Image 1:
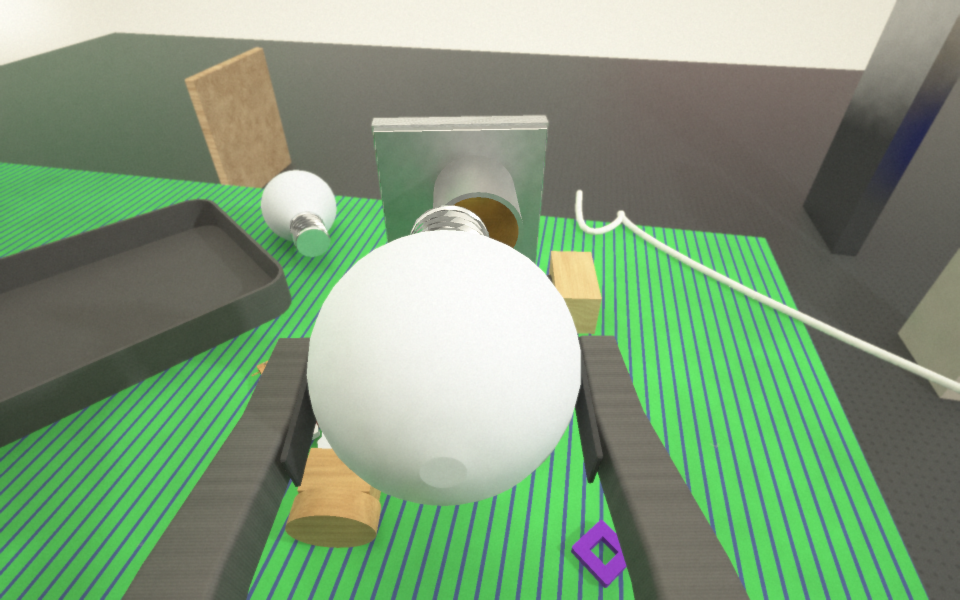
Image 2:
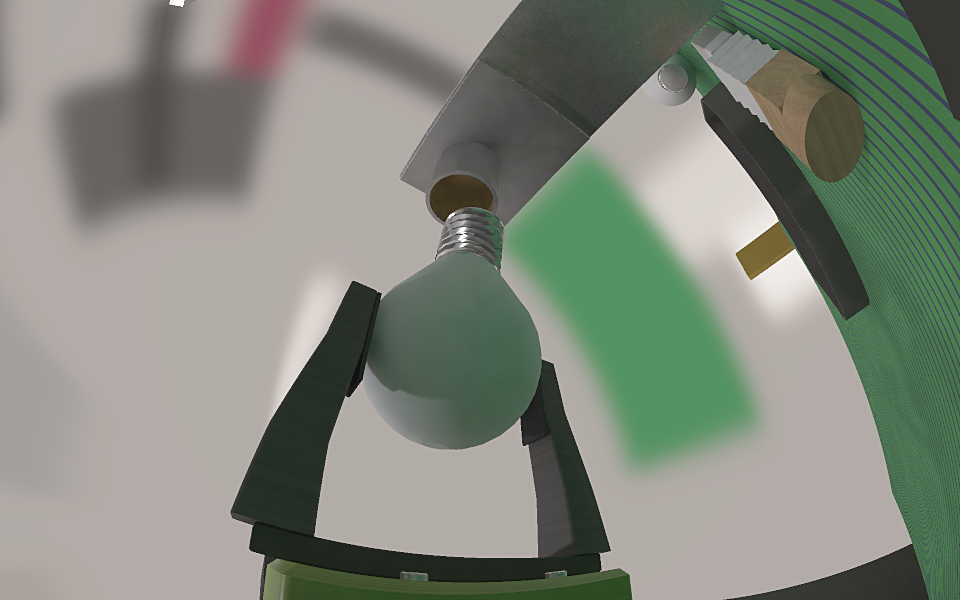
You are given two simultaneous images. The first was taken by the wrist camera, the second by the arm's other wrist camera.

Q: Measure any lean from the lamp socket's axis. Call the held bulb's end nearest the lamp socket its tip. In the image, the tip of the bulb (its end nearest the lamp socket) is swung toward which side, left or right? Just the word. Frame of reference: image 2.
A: right
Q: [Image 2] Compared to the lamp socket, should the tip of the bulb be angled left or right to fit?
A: Left.
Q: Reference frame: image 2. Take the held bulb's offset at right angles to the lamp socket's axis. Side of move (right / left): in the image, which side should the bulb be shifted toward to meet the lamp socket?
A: Left
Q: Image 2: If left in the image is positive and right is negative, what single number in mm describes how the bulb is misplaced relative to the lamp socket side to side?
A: -7.3 mm
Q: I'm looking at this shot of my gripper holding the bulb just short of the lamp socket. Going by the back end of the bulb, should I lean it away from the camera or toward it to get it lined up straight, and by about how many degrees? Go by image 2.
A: Toward the camera, 5.8°
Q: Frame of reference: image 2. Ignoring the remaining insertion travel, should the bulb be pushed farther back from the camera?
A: No.
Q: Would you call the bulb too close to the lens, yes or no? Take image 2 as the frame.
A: No
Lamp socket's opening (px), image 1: [477, 233]
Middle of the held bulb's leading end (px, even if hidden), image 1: [449, 241]
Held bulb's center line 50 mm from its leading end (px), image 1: [447, 336]
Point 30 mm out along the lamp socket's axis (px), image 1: [482, 288]
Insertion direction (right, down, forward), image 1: [-0.05, -0.63, 0.77]
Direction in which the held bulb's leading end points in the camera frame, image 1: [-0.04, -0.55, 0.84]
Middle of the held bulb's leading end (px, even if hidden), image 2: [474, 228]
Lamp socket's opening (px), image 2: [461, 202]
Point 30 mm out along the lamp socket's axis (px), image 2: [452, 248]
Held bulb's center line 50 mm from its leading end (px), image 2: [455, 333]
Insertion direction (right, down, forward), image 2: [0.07, -0.76, 0.65]
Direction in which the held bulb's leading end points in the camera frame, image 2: [0.12, -0.81, 0.57]
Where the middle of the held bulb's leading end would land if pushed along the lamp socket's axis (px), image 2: [476, 216]
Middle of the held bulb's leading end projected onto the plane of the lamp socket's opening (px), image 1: [449, 227]
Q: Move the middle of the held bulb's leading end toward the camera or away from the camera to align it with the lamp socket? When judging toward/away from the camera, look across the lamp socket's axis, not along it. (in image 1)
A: Away
